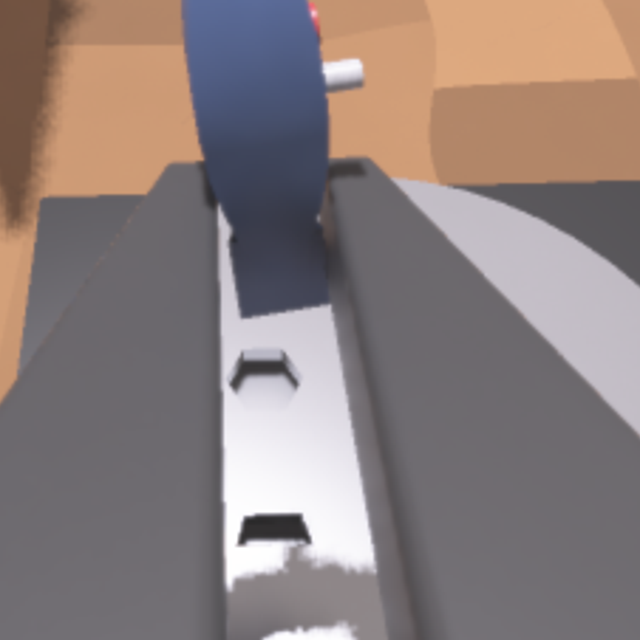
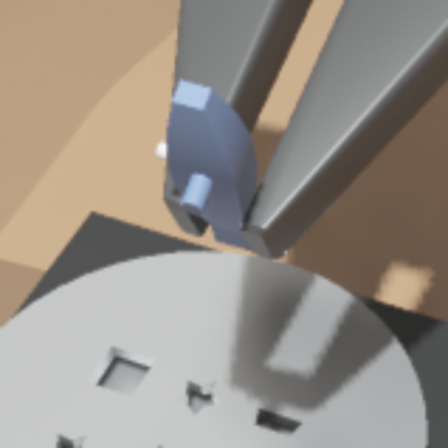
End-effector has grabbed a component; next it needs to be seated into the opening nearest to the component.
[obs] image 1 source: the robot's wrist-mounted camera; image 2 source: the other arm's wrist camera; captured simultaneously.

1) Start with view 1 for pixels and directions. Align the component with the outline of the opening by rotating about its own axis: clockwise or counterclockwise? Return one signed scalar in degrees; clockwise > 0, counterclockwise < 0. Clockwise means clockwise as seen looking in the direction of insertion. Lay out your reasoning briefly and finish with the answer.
Across its tip, its midline runs from (241, 308) to (325, 294)
Matched to the opening, that would run from (241, 306) to (326, 297)
So it's rolled about 5° counterclockwise
Answer: 5
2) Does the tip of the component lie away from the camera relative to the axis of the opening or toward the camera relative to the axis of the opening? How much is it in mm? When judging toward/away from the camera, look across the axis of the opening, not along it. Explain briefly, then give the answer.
View 1: tip at (283, 301), opening at (273, 529)
View 2: tip at (237, 240), opening at (276, 422)
Let g be the gap along the axis, d the offset away from view 1's camera, and s the offset to the right in view 1
s ≈ -0.1 mm
In view 1 it looks 21.7 mm out along the axis: 0.36 g + 0.93 d = 21.7
In view 2 it looks 35.0 mm out along the axis: 0.59 g - 0.6 d + 0.54 s = 35.0
Solving: g = 59.7 mm, d = 0.2 mm
Answer: 0.2 mm away
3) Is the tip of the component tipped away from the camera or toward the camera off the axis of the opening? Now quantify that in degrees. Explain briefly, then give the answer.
Tip at (283, 301)
30 mm back along its center line: (250, 52)
If it were straight, that would be at (293, 100)
The difference has a component of 54.5 px away from the camera
At about 8.11 px/mm, that's 54.5 / 8.11 = 6.7 mm
Its upper end leans asin(6.7 / 30) = 13° that way, so its tip points toward the camera
Answer: 13° toward
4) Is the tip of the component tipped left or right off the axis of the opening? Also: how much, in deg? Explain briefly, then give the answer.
Tip at (283, 301)
30 mm back along its center line: (250, 52)
If it were straight, that would be at (293, 100)
The difference has a component of 46.5 px left
At about 11.7 px/mm, that's 46.5 / 11.7 = 4.0 mm
Its upper end leans asin(4.0 / 30) = 8° that way, so its tip points right
Answer: 8° right
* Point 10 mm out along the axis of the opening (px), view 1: (274, 501)
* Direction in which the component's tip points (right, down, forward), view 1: [0.13, 0.85, 0.51]
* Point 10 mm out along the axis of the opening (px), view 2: (271, 396)
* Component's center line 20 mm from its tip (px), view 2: (220, 184)
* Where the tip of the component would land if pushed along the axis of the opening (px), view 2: (276, 423)
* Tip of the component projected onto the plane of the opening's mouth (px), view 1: (272, 528)
